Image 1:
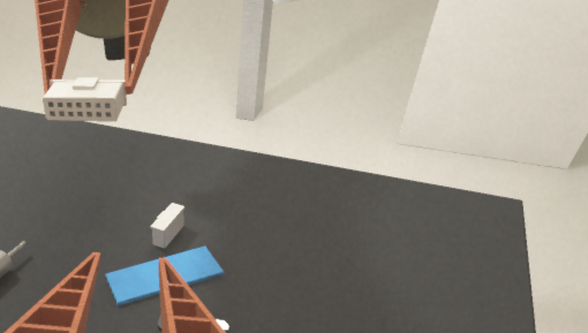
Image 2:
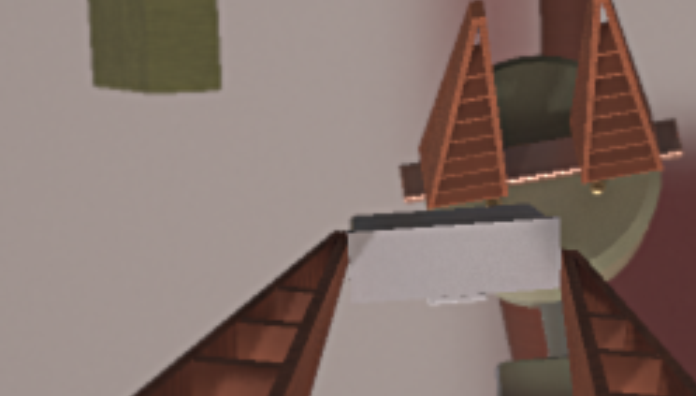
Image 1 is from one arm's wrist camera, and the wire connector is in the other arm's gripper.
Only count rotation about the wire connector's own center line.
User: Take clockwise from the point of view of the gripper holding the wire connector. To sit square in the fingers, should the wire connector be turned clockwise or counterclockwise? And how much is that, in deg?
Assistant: clockwise, 7.6°
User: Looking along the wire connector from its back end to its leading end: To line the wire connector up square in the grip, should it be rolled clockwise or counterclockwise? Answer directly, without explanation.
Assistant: clockwise
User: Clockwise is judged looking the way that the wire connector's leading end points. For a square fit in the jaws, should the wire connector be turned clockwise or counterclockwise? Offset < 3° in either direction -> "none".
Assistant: clockwise
